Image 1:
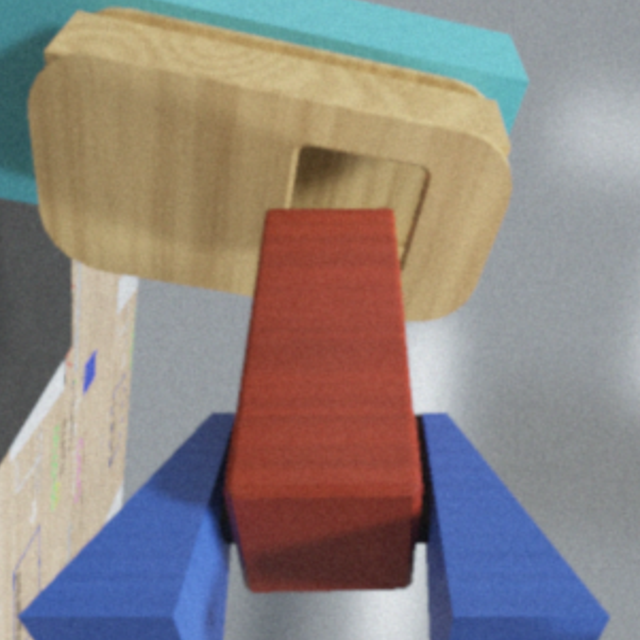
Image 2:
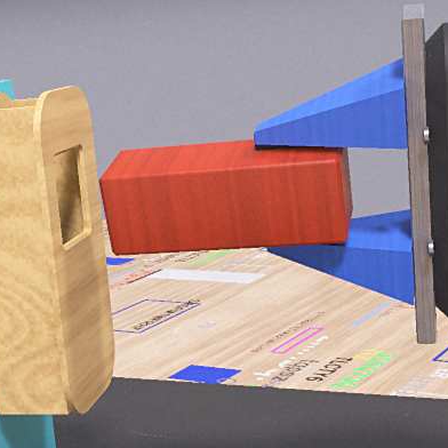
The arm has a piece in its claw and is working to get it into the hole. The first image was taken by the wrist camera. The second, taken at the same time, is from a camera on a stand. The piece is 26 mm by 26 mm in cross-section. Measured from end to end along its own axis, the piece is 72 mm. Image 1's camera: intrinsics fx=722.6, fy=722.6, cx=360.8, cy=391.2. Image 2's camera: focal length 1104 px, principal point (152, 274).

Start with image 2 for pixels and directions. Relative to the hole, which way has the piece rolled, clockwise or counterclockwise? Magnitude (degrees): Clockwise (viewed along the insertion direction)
counterclockwise, 12°
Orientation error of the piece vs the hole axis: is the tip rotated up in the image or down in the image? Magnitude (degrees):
down, 1°
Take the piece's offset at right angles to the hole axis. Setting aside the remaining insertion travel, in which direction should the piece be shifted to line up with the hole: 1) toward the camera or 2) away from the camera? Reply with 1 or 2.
1
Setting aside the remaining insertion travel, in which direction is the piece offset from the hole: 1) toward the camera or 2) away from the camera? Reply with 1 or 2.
2
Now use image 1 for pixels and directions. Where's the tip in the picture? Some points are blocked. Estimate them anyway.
(331, 260)
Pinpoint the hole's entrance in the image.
(351, 215)
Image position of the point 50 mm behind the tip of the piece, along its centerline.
(328, 435)
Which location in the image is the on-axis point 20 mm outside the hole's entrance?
(351, 268)
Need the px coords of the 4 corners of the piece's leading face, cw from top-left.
(270, 211), (388, 209), (385, 303), (280, 305)
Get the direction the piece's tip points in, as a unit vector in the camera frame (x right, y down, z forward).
[-0.02, -0.70, 0.71]
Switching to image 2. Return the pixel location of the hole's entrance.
(73, 195)
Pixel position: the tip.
(115, 202)
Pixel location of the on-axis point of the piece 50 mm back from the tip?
(274, 191)
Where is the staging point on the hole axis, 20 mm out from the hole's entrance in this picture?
(135, 192)
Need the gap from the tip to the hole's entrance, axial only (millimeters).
12.0 mm
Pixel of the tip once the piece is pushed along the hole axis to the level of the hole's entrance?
(78, 204)
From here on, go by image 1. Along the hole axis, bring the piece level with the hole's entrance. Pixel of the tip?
(332, 229)
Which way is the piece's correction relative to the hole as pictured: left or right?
Right
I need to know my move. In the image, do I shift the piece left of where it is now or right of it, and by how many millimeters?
Right of it, 4.1 mm
